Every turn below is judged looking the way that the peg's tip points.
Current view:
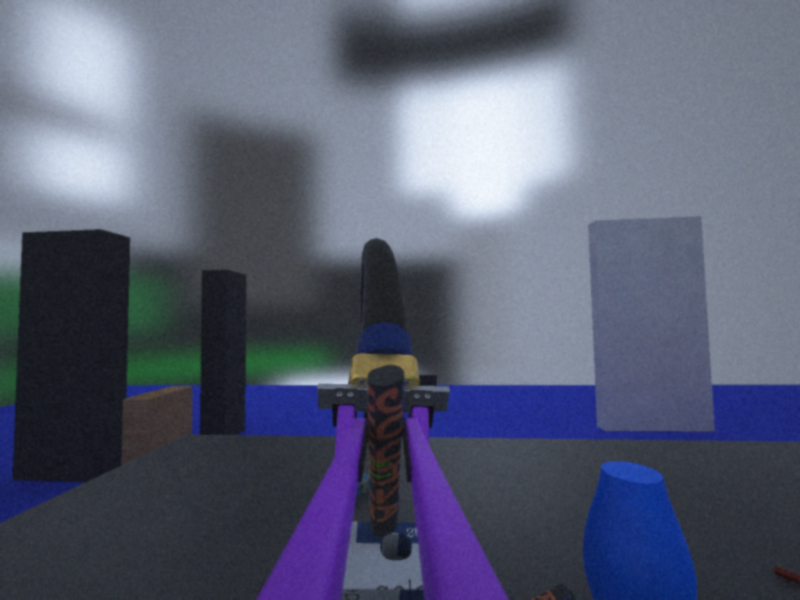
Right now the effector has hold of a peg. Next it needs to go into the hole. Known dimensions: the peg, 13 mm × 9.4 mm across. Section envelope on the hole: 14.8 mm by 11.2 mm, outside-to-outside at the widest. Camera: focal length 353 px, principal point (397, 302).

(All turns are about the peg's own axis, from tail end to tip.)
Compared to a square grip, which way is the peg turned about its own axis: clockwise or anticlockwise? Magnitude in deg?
26° anticlockwise
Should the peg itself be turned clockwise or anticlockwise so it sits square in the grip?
Clockwise
